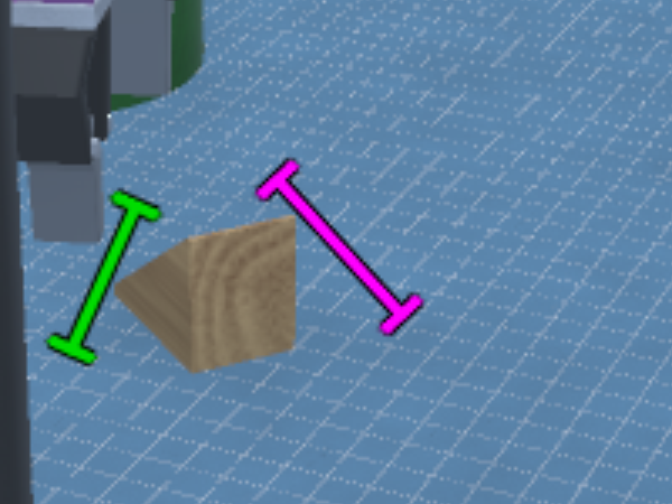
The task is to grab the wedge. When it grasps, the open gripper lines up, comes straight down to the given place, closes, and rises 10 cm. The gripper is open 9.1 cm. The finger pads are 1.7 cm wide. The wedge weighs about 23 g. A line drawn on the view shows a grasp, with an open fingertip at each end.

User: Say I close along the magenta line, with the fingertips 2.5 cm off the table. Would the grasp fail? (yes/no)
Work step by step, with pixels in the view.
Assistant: Open fingertips: (277, 179) and (401, 314)
Way in: clear.
Between the pads: nothing. They close 0.7 cm to the side of it.
Answer: yes
